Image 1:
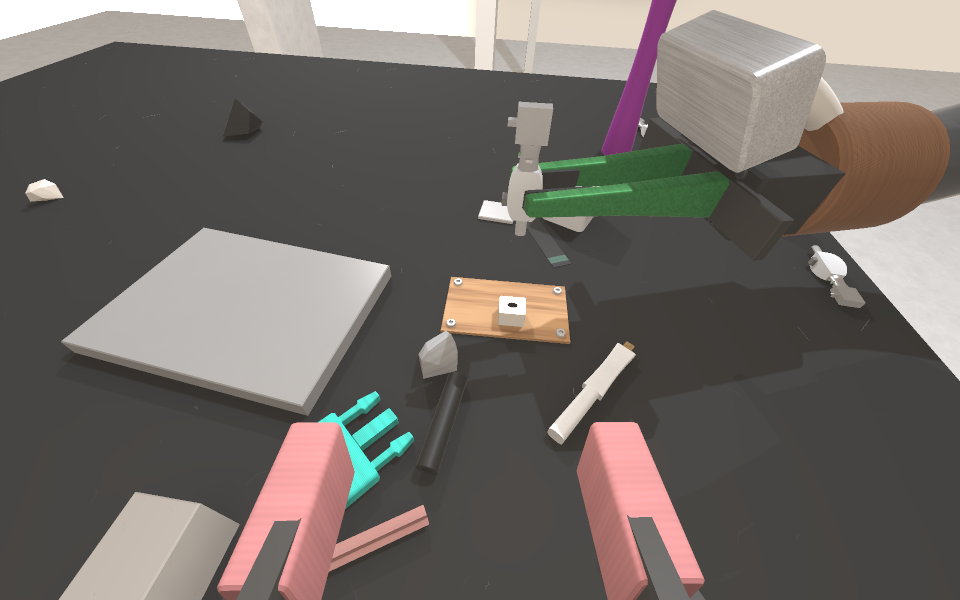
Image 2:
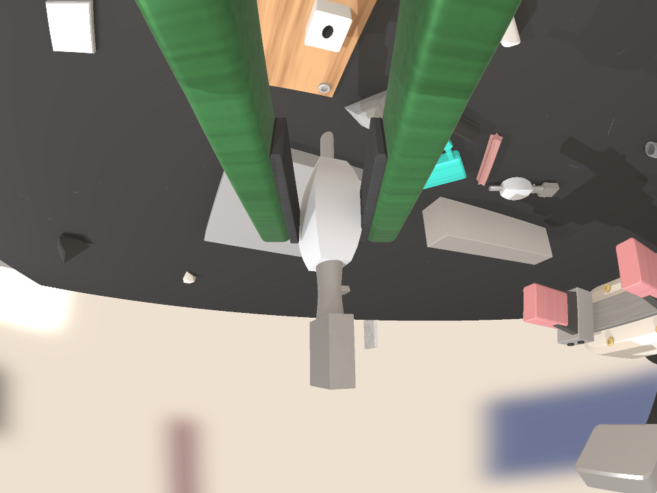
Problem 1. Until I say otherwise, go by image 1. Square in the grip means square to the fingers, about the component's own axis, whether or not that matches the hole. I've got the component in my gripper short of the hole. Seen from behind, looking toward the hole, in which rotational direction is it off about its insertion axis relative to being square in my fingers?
Clockwise
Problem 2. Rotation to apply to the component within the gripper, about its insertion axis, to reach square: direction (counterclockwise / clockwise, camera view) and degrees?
counterclockwise, 19°
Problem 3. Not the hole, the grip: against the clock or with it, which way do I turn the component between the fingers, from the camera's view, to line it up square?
against
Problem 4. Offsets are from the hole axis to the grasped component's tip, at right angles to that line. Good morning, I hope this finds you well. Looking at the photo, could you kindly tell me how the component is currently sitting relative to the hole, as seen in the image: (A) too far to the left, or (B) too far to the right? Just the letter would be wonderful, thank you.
A
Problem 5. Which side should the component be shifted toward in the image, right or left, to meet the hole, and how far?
Right, 2 mm
